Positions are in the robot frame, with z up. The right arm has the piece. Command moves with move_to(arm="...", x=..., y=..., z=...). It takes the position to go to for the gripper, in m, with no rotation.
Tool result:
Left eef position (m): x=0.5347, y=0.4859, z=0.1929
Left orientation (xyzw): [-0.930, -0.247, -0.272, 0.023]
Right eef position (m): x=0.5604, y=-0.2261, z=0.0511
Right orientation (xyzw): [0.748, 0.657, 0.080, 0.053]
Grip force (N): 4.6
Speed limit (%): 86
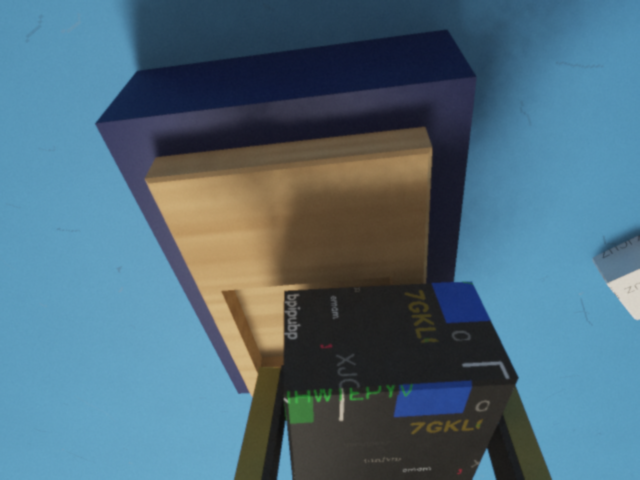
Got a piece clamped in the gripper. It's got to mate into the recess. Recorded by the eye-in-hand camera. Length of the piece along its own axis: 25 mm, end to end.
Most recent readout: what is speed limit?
86%
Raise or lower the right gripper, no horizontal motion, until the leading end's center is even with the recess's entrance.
move_to(arm="right", x=0.5604, y=-0.2261, z=0.0433)
